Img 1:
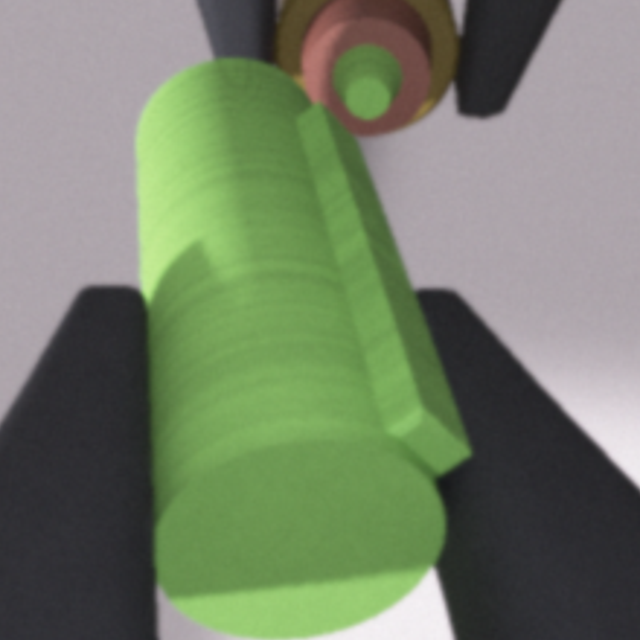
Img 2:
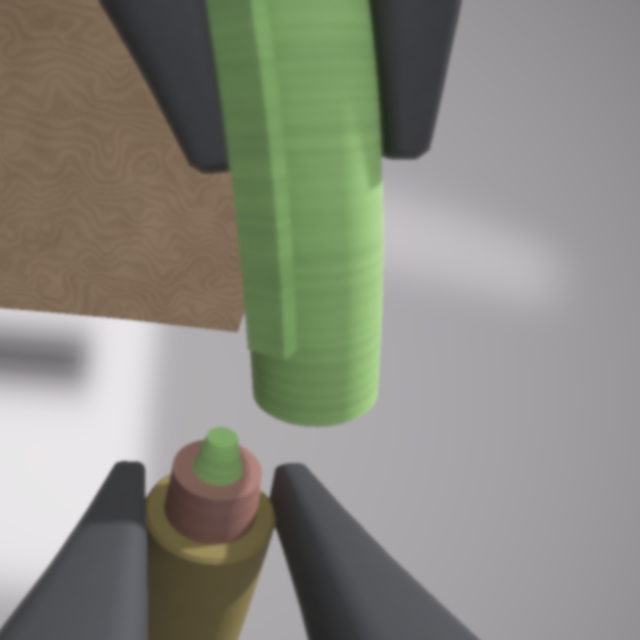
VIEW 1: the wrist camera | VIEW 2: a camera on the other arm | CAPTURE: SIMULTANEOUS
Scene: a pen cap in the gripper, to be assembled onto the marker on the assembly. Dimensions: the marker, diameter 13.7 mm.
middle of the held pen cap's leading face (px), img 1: (229, 141)
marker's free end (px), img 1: (367, 98)
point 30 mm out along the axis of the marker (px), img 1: (368, 250)
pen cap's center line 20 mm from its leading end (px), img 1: (251, 262)
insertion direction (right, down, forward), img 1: [0.18, -0.39, 0.91]
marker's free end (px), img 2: (222, 436)
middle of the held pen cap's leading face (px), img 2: (314, 391)
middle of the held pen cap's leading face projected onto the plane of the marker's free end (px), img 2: (306, 423)
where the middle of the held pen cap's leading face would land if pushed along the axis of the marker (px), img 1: (235, 119)
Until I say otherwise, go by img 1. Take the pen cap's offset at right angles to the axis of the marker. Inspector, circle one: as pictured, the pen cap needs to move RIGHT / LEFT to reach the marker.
Right
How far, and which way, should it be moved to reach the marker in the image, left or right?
12.1 mm right
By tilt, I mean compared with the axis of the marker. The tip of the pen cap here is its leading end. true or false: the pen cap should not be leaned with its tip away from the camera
false
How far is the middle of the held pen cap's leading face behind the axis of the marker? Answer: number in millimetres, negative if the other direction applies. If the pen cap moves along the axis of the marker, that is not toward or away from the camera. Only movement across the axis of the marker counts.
3.8
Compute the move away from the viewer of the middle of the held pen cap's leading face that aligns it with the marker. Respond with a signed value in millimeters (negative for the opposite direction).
-3.8
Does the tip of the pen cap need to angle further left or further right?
Further right
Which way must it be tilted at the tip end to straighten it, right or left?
right
